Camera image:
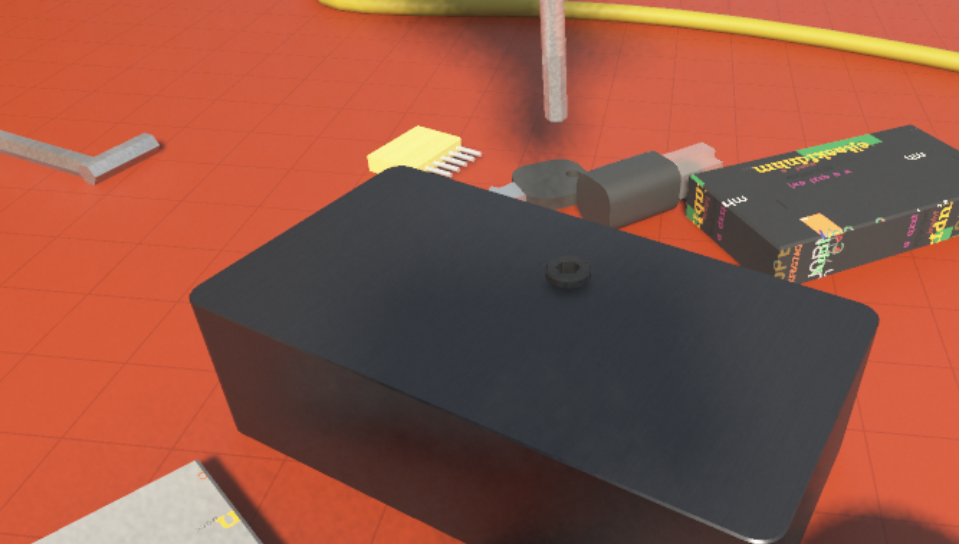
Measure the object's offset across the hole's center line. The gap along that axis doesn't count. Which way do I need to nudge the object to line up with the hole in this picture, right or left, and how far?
Right, 1.8 mm
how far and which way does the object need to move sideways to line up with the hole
1.8 mm right
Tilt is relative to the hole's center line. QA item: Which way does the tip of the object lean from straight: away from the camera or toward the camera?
The tip leans 5° away from the camera.
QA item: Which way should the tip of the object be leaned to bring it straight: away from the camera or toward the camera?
The tip should be leaned 5° toward the camera.
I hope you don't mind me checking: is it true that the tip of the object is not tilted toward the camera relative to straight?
Yes
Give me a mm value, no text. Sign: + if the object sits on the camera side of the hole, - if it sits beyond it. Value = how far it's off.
-1.0
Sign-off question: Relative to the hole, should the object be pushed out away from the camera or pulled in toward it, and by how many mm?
In toward the camera, 1.0 mm
